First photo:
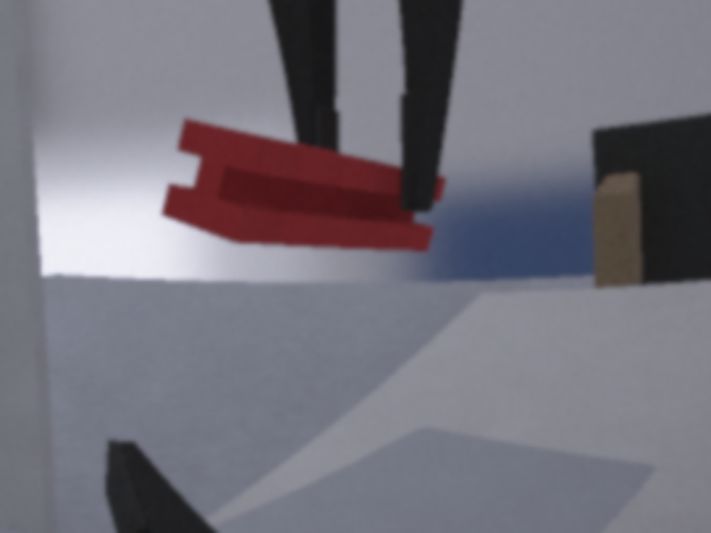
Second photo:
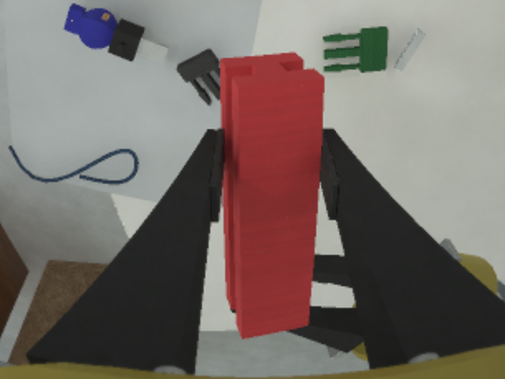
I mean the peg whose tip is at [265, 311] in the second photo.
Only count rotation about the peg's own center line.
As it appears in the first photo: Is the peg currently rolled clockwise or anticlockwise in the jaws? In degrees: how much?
15 deg clockwise
